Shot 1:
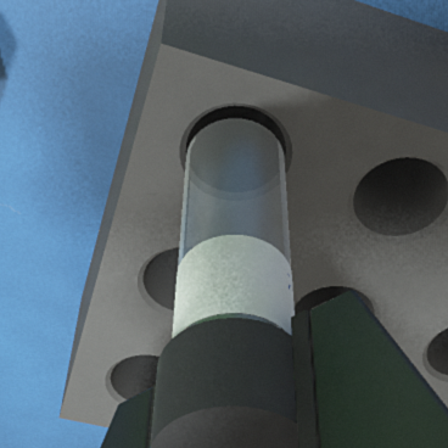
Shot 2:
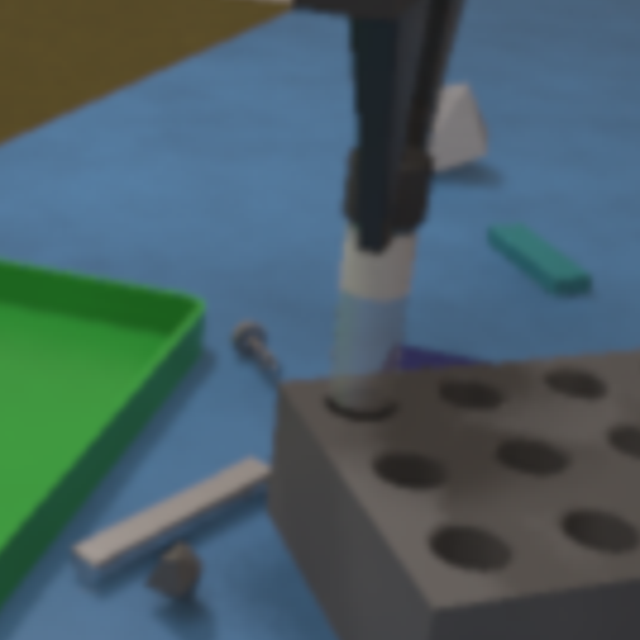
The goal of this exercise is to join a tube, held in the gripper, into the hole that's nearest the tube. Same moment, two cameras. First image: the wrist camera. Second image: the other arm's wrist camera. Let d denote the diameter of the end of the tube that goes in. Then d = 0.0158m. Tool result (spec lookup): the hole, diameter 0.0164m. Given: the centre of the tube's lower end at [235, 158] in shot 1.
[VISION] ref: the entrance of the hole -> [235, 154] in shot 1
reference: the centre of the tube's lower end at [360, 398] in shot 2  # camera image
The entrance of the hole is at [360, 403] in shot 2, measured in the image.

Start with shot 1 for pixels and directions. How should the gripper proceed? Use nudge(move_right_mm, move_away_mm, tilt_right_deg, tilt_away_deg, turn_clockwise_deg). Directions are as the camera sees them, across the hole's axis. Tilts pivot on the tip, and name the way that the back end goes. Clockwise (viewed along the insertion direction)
nudge(0.1, 0.1, 0, 0, 0)
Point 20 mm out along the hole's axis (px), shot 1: [235, 231]
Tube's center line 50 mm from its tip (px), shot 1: [233, 394]
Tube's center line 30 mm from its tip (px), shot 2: [375, 283]
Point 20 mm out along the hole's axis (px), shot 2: [370, 328]
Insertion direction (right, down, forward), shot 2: [-0.06, 0.86, 0.51]
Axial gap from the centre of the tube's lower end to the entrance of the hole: 1.4 mm
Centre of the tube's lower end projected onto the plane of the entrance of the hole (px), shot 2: [359, 403]
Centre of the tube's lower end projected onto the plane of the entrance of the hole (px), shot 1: [235, 153]
